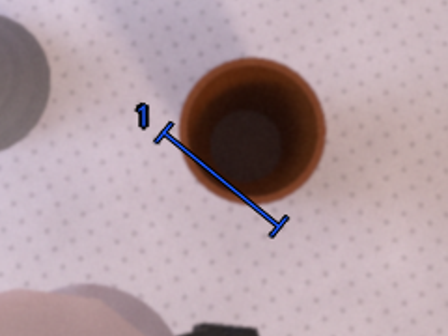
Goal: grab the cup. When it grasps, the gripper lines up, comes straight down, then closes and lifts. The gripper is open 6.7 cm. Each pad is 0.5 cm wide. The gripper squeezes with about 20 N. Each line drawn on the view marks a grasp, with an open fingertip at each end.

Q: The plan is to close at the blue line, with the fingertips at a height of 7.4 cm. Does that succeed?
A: No
